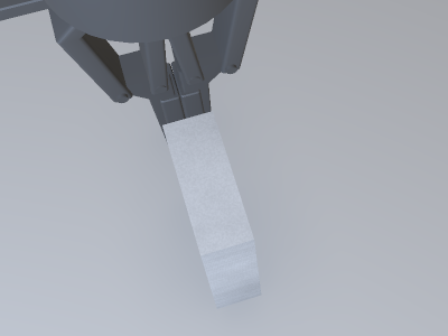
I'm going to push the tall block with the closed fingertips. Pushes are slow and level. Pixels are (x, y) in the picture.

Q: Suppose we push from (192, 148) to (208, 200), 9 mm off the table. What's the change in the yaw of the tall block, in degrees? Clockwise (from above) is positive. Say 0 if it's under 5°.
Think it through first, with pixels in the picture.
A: In the picture, it goes mostly down.
The center of mass is at (215, 215). Projected to the push's height, it's at (220, 237).
The push's line passes through the center of mass.
Pushing down, through the center of mass, slides it with almost no turn.
Answer: 0
